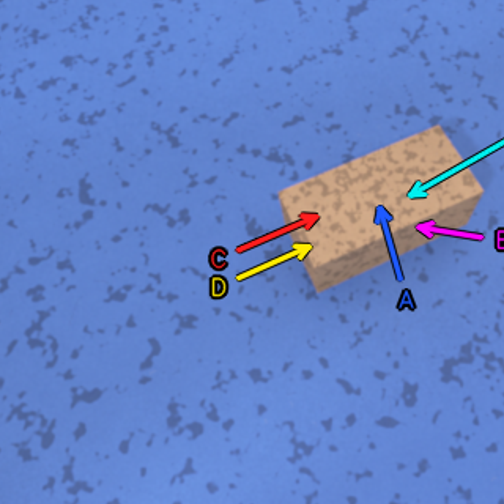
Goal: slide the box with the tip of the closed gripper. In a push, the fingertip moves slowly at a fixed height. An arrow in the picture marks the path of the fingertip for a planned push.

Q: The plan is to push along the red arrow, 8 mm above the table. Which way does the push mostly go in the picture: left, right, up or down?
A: right

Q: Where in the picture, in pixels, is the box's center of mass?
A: (378, 209)

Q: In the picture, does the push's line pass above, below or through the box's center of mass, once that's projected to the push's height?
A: Above it

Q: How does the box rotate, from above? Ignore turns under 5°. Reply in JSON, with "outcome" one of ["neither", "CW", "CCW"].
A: {"outcome": "CW"}
